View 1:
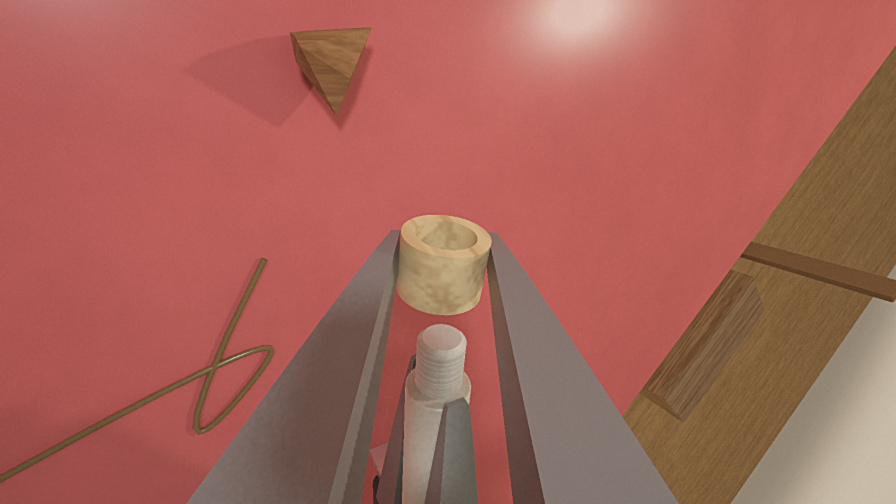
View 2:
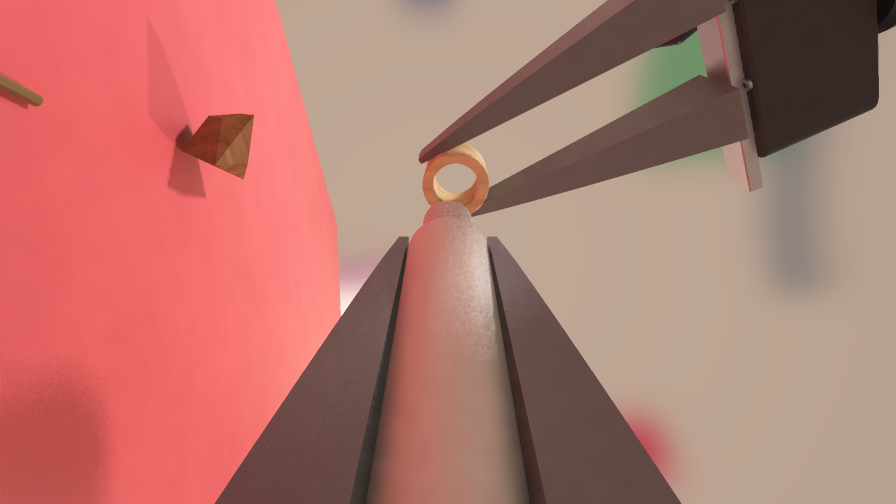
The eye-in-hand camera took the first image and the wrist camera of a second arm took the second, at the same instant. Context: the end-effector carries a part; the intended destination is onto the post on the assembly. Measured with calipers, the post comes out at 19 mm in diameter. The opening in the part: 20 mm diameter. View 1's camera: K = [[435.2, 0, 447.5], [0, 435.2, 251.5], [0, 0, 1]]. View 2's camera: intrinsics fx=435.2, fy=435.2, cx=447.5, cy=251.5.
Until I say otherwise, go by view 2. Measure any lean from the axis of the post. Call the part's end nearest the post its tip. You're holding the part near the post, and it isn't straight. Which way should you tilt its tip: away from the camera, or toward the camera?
away

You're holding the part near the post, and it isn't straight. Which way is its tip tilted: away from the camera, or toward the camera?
toward

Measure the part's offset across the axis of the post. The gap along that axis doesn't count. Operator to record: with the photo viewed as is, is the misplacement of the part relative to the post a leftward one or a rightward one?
Rightward

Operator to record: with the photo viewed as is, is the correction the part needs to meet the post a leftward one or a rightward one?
Leftward

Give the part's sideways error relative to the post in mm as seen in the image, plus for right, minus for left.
+3.4 mm

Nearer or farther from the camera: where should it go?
farther
